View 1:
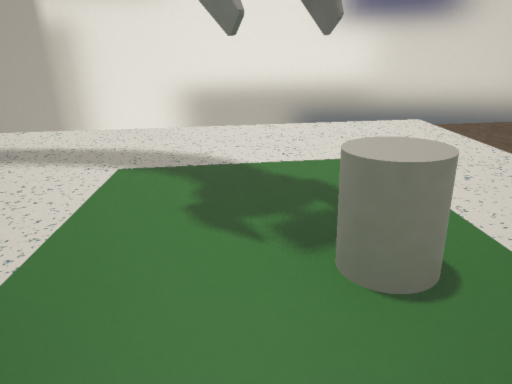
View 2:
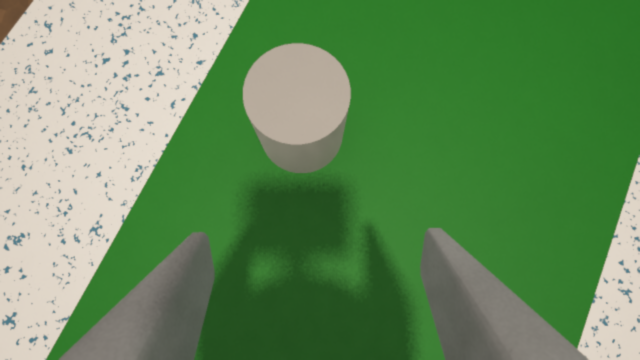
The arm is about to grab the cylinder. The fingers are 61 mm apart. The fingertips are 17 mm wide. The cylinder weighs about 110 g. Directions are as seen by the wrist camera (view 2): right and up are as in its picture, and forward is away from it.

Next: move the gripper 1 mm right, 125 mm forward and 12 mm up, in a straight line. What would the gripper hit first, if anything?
The table

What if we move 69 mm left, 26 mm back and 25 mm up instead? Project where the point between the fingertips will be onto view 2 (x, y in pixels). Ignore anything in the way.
[10, 160]
